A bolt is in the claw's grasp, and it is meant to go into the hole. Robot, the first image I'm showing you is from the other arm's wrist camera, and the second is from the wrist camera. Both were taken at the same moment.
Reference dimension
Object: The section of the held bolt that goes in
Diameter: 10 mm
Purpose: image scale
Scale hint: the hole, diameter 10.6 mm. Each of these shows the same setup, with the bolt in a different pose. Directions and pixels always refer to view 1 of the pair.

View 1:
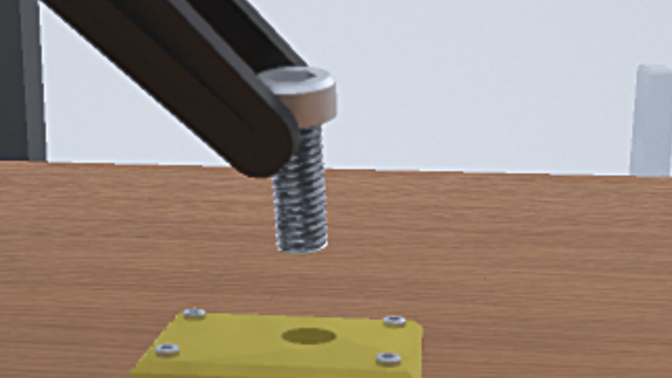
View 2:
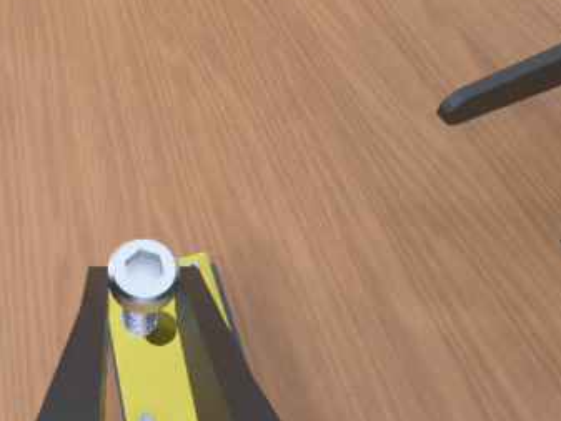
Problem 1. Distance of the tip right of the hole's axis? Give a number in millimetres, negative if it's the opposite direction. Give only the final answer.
-1.3
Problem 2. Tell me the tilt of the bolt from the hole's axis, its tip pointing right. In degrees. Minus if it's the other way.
3
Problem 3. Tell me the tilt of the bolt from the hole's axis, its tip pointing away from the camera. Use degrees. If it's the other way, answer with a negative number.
10
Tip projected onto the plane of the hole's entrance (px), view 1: [302, 329]

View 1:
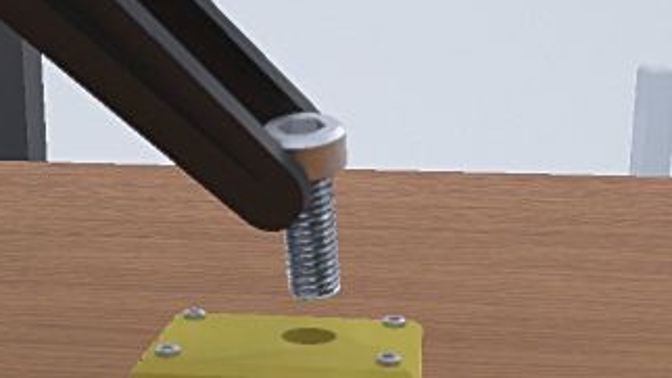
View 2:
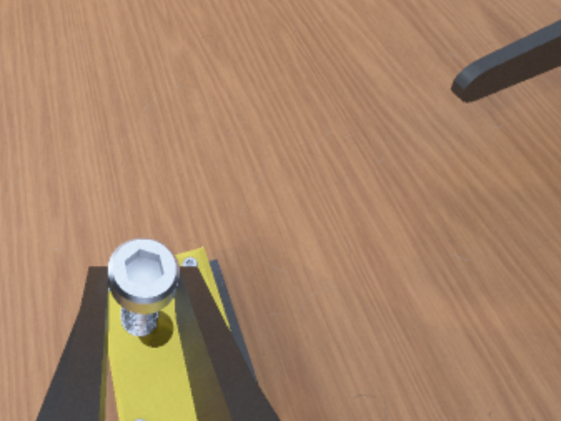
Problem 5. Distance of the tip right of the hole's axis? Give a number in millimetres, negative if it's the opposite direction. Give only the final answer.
1.0
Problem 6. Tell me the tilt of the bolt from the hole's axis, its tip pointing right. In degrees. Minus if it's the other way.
4
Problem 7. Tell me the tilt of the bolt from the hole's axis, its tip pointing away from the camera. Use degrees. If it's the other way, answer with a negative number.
13
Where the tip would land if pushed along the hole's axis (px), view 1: [314, 332]

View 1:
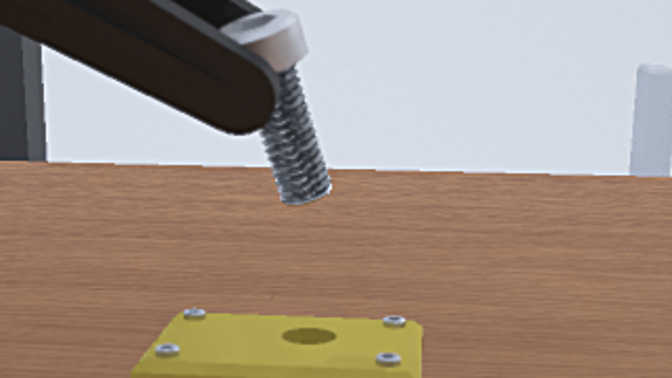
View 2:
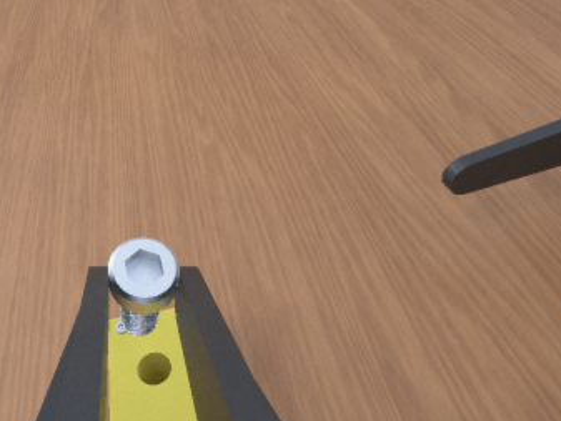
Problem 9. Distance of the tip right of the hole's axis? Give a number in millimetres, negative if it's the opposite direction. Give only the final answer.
-0.4
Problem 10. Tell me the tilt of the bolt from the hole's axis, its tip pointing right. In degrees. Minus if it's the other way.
17
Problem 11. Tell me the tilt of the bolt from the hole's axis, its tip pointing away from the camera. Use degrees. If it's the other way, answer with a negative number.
12
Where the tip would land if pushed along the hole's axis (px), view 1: [306, 338]

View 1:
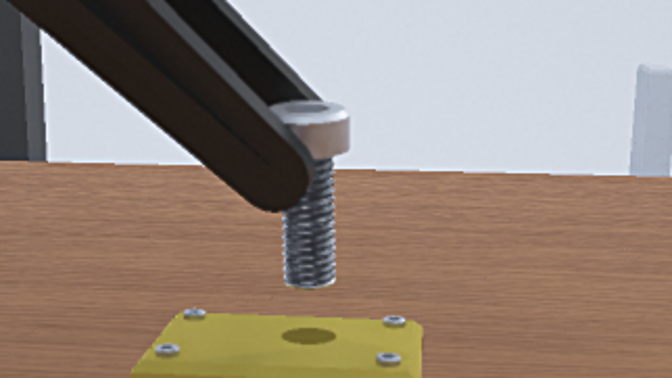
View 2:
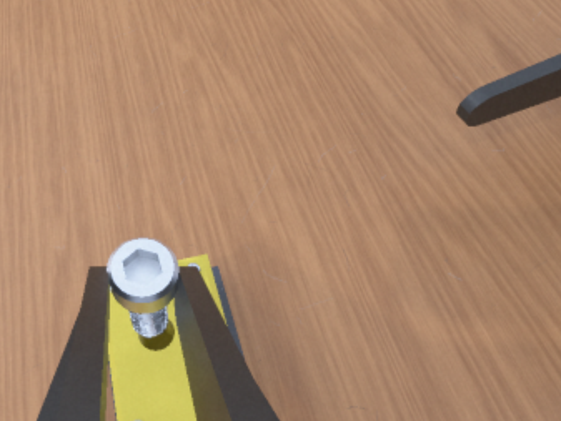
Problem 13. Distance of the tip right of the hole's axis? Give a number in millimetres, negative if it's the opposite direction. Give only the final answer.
0.1
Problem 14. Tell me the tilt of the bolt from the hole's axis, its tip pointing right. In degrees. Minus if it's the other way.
1
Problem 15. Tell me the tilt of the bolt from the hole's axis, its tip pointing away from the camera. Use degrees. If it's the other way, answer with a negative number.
6
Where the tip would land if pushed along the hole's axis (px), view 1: [309, 335]

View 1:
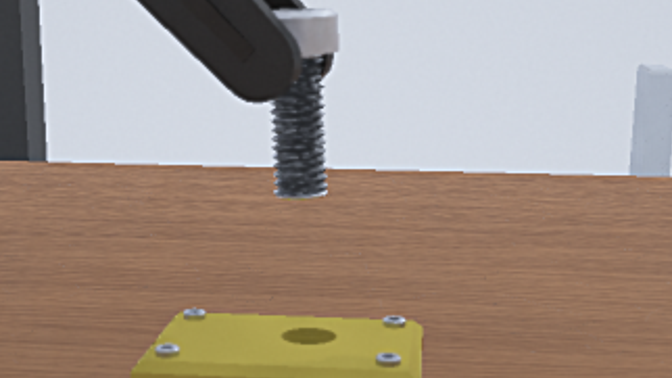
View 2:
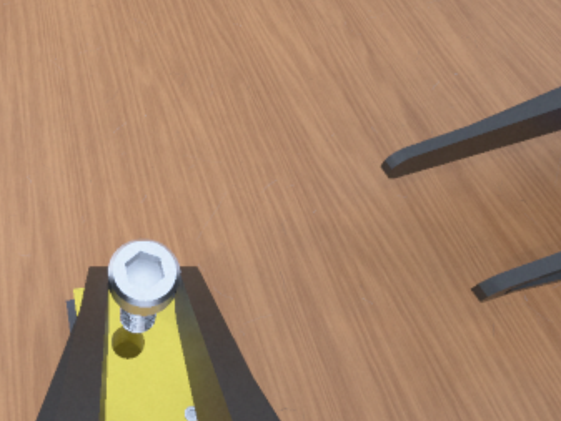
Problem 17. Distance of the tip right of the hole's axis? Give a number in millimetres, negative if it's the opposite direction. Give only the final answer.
-1.6
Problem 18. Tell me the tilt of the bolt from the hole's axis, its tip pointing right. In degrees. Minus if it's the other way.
3
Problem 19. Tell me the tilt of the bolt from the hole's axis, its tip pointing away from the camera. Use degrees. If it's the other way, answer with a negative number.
0
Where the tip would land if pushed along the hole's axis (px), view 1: [300, 338]
